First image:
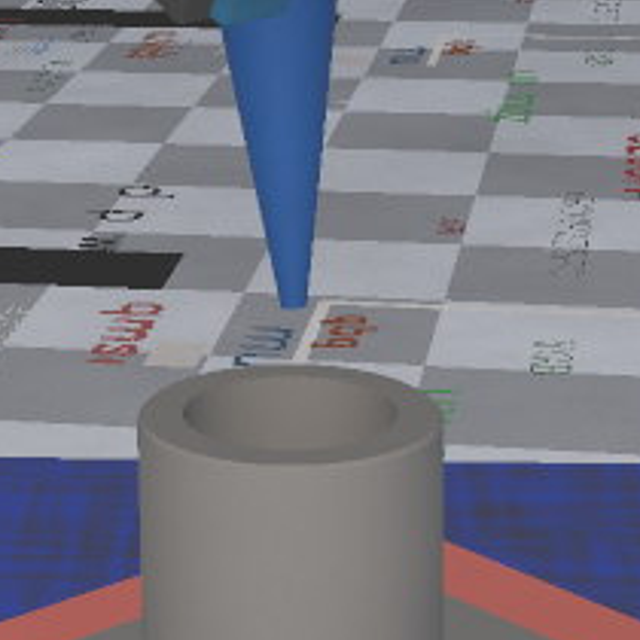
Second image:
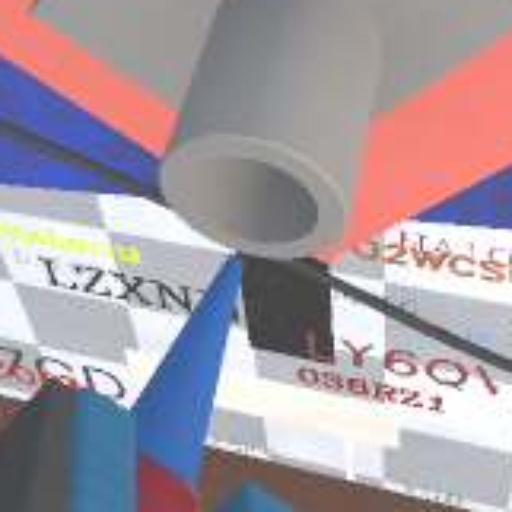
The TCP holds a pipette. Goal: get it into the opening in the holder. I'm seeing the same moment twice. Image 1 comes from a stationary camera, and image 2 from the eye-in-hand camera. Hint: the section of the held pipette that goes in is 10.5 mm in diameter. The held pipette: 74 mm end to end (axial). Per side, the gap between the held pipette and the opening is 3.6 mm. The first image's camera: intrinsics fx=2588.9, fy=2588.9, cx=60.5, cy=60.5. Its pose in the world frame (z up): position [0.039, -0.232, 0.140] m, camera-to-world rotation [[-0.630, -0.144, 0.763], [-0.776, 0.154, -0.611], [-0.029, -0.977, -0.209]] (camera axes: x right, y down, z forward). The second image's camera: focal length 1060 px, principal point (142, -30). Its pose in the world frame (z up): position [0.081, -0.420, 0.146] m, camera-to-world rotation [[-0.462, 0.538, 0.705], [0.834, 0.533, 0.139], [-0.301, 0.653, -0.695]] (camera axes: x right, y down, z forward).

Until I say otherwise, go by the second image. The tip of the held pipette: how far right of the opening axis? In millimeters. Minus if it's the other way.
0.3
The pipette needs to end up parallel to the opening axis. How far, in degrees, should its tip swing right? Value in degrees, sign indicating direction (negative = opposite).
-6
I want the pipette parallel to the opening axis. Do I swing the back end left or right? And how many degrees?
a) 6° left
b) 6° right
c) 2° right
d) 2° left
b
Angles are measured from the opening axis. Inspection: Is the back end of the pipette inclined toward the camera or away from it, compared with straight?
The back end is inclined 5° away from the camera.
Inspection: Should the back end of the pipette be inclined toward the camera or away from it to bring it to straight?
The back end should be inclined 5° toward the camera.
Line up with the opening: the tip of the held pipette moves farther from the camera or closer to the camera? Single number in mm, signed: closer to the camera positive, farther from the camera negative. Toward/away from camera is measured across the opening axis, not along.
-0.6
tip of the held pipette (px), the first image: (293, 306)
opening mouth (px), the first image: (289, 411)
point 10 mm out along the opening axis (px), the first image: (288, 295)
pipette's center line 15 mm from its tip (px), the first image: (283, 124)
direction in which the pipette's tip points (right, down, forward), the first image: [0.06, 1.00, 0.08]
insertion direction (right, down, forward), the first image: [0.03, 0.98, 0.21]
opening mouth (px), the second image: (250, 201)
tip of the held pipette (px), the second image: (235, 260)
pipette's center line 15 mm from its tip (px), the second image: (189, 371)
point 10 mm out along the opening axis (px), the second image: (231, 267)
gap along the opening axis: 9.2 mm
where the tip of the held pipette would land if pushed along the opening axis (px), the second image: (253, 199)
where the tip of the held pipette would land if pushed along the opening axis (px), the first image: (294, 413)
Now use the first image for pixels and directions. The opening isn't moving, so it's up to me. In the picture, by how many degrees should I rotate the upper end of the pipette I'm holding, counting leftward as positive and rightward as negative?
-3°
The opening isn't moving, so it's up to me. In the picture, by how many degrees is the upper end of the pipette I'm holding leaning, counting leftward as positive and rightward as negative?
3°
